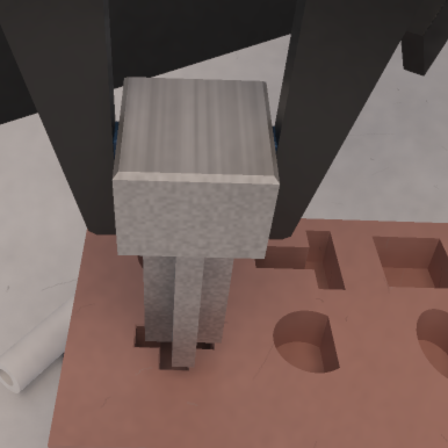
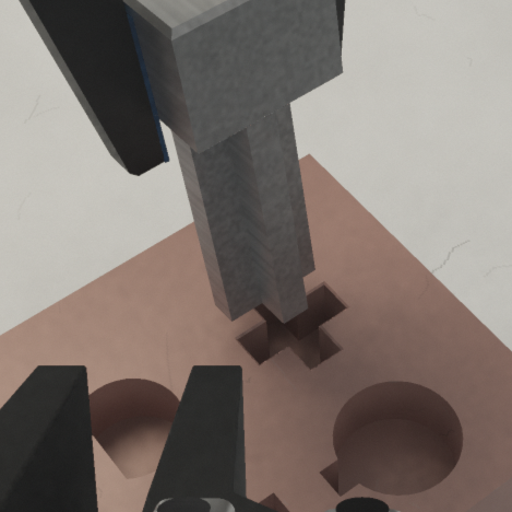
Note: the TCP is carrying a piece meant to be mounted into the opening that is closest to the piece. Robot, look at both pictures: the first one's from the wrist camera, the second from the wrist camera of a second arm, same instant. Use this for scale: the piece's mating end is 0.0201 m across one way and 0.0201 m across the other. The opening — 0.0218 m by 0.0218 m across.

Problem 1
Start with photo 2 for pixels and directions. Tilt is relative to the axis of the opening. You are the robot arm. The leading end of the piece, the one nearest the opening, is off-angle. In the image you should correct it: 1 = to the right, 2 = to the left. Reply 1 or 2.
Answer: 2
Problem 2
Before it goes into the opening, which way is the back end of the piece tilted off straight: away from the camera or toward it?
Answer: The back end is tilted 7° away from the camera.
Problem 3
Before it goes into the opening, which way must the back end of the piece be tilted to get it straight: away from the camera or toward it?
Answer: The back end must be tilted 7° toward the camera.
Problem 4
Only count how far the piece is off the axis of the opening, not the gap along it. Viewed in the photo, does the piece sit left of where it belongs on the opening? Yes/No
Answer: Yes
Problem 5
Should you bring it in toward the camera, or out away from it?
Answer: In toward the camera
